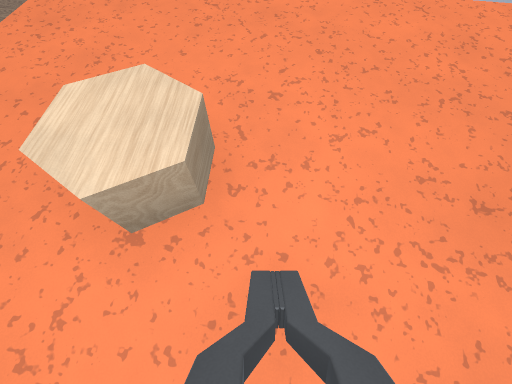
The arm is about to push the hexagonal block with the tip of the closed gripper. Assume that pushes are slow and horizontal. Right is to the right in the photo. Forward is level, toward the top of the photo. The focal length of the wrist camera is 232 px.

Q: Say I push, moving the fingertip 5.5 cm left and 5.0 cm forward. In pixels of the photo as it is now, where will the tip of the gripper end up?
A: [178, 188]

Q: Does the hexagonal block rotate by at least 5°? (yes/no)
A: no

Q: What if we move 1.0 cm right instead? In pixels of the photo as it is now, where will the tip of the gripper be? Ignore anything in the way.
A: [294, 279]

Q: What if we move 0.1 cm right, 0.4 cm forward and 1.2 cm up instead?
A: [277, 267]

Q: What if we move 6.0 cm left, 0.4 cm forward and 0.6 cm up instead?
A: [149, 268]
